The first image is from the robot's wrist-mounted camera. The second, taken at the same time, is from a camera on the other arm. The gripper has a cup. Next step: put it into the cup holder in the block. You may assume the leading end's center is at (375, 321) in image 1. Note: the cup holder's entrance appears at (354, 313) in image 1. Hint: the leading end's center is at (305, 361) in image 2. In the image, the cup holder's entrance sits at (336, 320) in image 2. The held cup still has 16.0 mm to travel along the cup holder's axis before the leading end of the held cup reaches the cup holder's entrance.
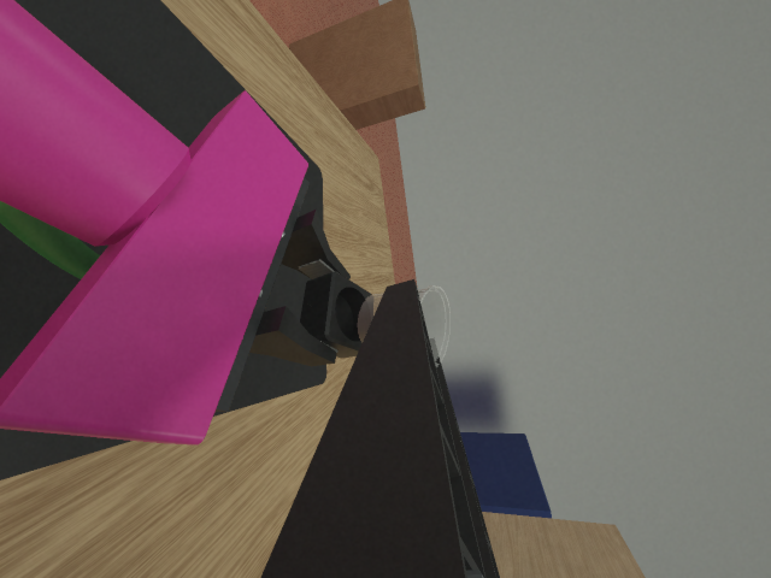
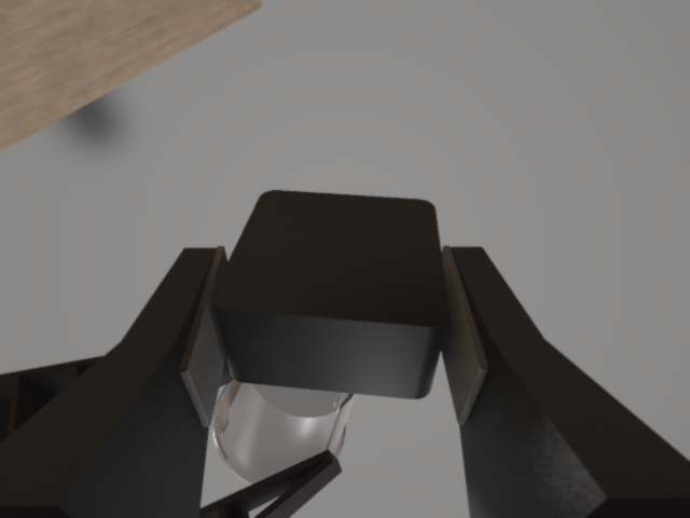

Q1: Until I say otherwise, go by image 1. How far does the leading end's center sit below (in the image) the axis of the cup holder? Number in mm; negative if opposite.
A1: +6.9
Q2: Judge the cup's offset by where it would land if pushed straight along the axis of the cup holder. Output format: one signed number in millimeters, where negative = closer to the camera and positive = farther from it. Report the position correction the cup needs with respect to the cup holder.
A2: 4.2
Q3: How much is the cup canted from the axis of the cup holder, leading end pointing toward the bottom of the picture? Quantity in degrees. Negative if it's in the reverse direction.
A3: -15
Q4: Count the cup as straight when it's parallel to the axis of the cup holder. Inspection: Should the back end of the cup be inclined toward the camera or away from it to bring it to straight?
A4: The back end should be inclined 4° away from the camera.
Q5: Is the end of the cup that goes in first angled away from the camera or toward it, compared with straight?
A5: away
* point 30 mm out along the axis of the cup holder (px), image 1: (397, 303)
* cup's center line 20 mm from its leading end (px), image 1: (406, 324)
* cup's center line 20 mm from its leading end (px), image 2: (290, 397)
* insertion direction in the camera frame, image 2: [0.01, -0.78, -0.63]
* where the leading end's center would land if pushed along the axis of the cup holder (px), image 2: (302, 319)
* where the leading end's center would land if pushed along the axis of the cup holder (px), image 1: (352, 326)
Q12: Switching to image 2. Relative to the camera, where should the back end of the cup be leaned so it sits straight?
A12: Toward the camera
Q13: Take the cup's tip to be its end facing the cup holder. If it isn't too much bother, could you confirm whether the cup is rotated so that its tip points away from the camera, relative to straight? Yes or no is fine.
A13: No
